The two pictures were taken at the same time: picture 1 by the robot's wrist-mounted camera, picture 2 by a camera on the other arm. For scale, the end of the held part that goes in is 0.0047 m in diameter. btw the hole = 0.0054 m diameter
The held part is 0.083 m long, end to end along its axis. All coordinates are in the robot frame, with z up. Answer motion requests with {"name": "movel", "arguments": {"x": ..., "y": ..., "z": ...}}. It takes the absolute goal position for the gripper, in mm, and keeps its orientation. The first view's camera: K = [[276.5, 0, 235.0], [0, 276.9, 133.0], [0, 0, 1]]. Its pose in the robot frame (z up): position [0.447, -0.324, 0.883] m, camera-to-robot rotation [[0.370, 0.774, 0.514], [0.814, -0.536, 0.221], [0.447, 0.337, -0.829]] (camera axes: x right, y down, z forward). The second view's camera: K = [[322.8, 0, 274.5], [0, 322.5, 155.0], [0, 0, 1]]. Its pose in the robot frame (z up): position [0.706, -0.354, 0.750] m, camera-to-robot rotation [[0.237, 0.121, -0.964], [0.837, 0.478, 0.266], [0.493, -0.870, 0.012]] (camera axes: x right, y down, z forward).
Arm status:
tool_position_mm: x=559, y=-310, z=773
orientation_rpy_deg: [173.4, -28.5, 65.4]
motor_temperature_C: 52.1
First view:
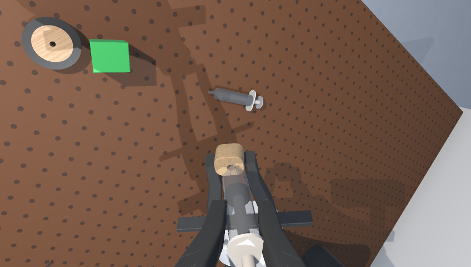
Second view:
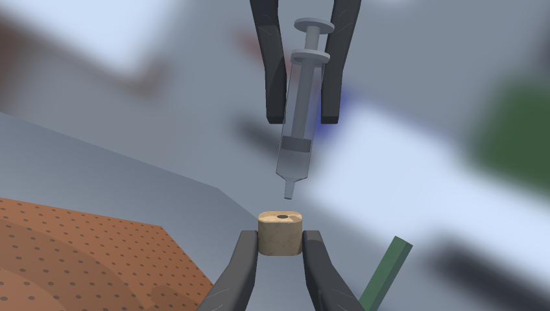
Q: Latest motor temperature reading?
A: 52.1 C

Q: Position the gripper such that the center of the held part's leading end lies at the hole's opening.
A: {"name": "movel", "arguments": {"x": 565, "y": -310, "z": 765}}
